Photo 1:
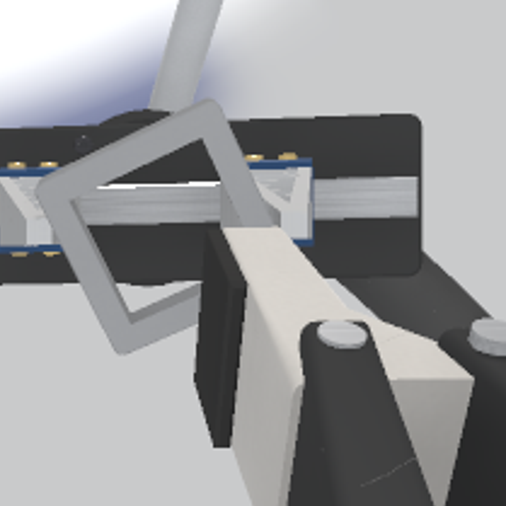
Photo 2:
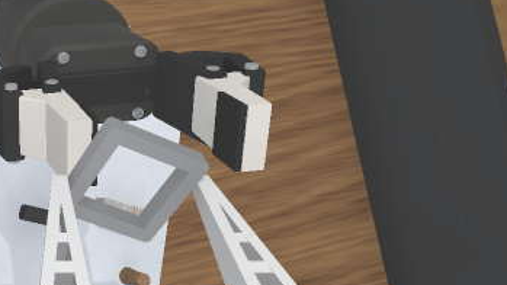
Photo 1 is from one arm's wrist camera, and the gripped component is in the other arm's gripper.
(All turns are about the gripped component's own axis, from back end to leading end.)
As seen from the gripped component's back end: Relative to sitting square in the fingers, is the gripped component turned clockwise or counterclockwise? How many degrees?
24 degrees clockwise
